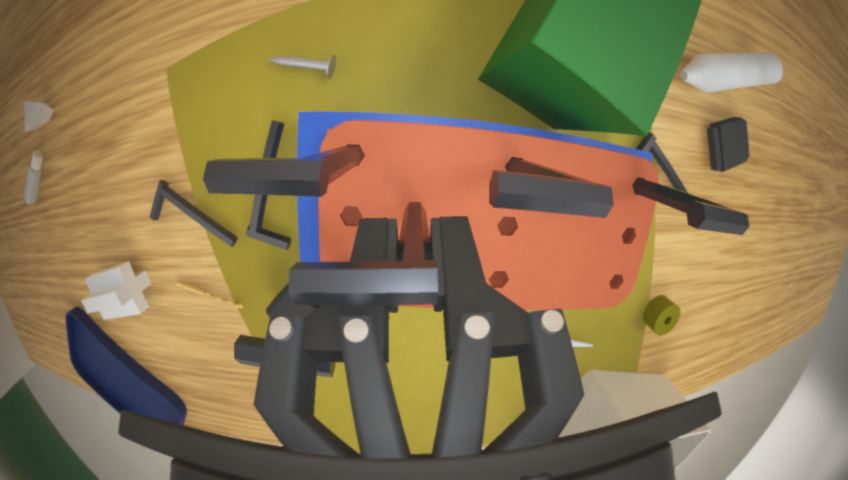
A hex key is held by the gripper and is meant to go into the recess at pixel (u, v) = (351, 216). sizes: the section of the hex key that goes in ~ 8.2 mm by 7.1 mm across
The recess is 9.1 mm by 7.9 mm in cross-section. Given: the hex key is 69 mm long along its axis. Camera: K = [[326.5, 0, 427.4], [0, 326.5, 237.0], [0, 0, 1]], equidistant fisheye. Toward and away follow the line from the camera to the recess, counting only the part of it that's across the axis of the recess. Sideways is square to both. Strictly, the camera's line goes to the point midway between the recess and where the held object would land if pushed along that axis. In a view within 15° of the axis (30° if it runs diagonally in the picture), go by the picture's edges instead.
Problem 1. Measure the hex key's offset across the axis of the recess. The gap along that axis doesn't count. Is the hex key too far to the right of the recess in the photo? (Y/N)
Y
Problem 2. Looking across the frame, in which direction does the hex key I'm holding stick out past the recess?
To the right.
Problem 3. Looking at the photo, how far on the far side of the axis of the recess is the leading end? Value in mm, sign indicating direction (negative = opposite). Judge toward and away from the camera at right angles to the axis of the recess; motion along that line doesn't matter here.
-9.9
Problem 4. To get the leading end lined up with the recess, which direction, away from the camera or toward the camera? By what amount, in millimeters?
away, 9.9 mm
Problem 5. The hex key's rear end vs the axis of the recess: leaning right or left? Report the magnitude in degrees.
left, 2 degrees
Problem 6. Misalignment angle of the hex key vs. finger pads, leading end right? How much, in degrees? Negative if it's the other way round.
1
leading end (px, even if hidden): (414, 211)
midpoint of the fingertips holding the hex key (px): (413, 229)
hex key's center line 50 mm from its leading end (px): (414, 255)
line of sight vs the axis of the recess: 18 degrees
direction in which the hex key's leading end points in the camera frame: [-0.04, -0.28, 0.96]
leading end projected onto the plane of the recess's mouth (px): (414, 211)
